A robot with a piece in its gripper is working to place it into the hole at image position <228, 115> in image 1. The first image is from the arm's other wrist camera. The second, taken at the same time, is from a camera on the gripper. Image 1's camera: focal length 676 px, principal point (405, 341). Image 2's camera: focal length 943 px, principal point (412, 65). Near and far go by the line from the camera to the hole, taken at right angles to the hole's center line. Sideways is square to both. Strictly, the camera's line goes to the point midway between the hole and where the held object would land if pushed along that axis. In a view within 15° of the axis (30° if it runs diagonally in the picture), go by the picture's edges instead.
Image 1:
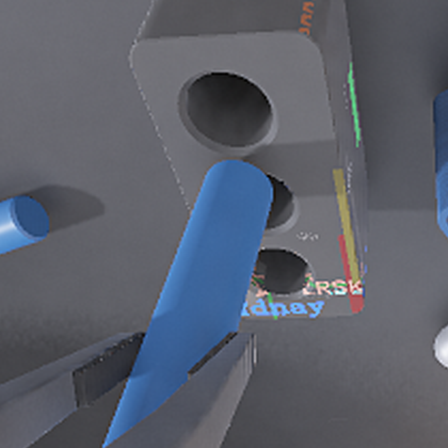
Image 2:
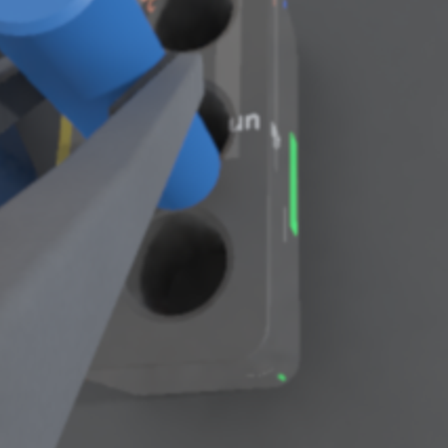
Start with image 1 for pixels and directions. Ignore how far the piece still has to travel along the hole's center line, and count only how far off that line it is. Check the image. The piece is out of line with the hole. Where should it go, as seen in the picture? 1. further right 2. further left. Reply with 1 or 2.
2
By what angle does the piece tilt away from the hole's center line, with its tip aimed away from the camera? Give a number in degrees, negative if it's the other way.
1
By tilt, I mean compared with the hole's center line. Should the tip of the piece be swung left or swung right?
It should be swung left.
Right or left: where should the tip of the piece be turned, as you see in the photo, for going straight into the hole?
left
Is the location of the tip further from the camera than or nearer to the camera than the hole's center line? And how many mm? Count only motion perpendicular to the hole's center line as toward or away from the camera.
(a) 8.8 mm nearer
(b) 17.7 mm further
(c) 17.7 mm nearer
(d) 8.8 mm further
b
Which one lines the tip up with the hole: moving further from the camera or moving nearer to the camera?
nearer
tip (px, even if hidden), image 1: (240, 185)
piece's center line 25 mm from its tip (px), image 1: (220, 246)
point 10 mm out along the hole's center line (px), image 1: (222, 138)
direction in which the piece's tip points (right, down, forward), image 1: [0.04, -0.77, 0.64]
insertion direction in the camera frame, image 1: [0.00, -0.80, 0.61]
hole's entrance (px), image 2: (173, 261)
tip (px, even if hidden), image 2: (177, 168)
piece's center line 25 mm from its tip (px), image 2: (152, 135)
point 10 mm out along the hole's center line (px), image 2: (162, 251)
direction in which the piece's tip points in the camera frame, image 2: [-0.04, 0.36, 0.93]
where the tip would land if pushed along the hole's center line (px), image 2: (182, 175)
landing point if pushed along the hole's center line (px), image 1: (243, 174)
